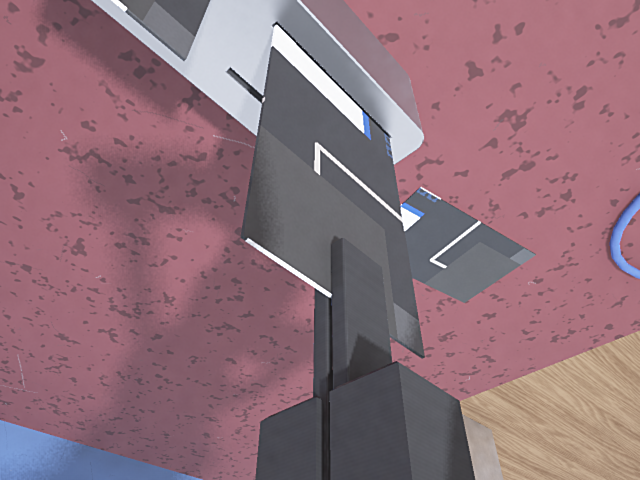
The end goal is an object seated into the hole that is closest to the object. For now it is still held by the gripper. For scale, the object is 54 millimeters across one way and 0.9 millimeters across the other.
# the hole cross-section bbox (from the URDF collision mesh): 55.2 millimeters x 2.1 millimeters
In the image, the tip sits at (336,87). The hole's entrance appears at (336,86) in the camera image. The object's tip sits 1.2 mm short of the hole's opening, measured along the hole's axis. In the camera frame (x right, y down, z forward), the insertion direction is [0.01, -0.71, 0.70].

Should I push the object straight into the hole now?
Yes. It's lined up and straight, so guide it straight in.
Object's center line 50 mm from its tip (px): (340,188)
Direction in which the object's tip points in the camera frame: [0.01, -0.71, 0.70]
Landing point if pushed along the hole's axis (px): (336,85)
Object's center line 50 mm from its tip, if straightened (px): (340,189)
